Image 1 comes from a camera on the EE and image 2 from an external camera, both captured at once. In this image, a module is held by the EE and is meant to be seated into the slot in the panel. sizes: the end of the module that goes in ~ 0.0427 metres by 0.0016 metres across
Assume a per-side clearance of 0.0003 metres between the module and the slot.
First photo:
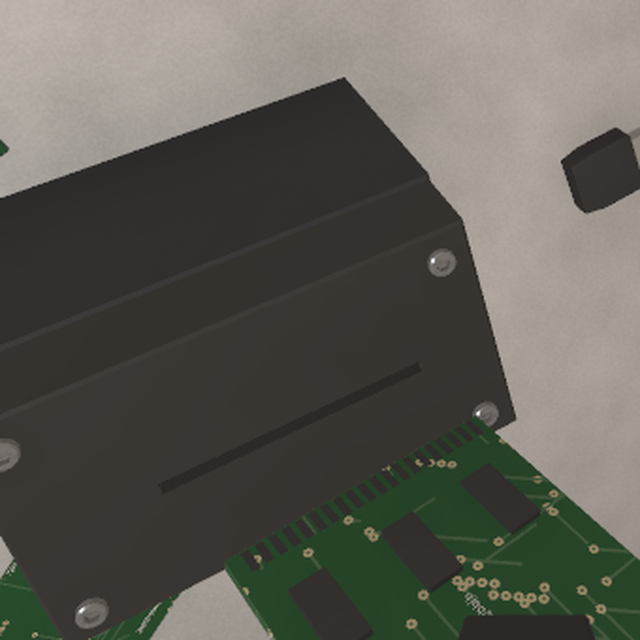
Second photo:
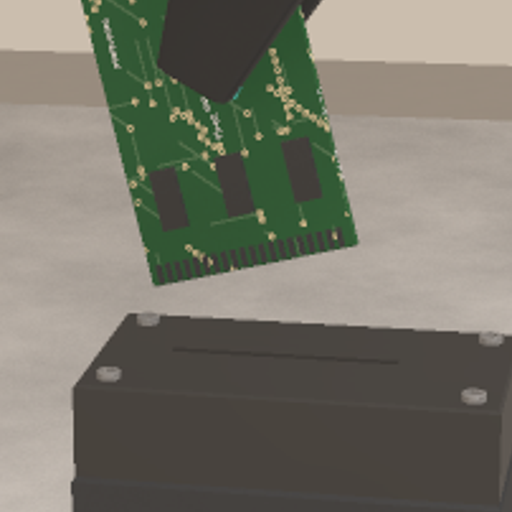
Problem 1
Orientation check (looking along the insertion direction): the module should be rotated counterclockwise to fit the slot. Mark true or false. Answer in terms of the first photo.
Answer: True

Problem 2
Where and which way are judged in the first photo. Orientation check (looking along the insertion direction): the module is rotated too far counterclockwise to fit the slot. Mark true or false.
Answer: False

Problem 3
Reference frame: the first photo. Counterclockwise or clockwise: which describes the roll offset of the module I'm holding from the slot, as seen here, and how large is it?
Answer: Clockwise, 13°.

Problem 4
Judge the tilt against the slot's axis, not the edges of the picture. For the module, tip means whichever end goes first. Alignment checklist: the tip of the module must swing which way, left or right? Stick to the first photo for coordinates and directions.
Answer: right

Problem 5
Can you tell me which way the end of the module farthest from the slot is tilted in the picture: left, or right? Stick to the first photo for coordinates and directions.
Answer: Right

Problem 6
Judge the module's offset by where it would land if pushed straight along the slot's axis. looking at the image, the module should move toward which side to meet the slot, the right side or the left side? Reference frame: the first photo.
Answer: the left side

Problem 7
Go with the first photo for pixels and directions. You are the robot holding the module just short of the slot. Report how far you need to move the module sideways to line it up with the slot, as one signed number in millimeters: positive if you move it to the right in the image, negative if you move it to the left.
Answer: -6 mm

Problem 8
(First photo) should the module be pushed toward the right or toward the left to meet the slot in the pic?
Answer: toward the left

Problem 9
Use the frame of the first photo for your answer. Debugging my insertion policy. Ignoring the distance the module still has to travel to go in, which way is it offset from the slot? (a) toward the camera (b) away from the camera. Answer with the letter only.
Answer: b

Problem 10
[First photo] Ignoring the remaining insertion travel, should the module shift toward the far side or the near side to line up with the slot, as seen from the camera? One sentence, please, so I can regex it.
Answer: It should shift toward the near side.

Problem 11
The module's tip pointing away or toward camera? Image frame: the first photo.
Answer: toward

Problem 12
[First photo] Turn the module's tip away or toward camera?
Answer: away

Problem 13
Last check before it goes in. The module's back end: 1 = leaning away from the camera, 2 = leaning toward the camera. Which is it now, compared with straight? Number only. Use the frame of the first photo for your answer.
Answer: 1
